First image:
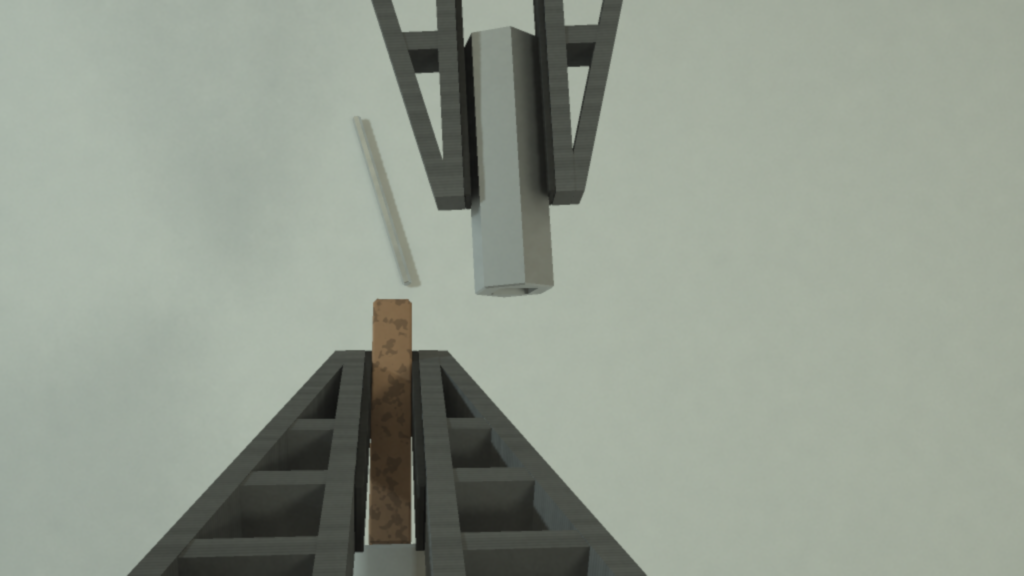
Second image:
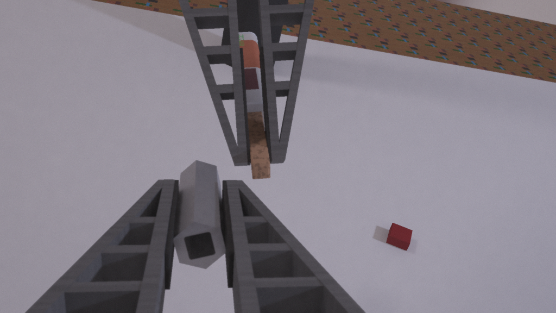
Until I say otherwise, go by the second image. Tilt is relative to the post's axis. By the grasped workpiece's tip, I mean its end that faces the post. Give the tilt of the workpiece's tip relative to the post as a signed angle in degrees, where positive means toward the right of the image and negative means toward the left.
-2°
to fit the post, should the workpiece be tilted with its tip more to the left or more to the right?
right
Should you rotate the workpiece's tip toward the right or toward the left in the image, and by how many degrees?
Toward the right, 2°
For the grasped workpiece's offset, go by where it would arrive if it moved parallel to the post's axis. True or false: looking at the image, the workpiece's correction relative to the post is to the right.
True
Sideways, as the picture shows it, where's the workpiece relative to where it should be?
Too far left
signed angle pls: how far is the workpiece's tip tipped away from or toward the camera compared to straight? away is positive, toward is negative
+13°
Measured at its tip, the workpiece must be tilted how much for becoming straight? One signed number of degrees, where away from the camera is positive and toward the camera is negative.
-13°
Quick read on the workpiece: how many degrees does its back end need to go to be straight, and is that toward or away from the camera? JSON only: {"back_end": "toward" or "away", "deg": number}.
{"back_end": "away", "deg": 13}
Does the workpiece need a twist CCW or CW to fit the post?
It needs a 7° twist CW.
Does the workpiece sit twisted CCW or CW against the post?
It sits twisted 7° CCW.
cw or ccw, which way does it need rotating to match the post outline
cw
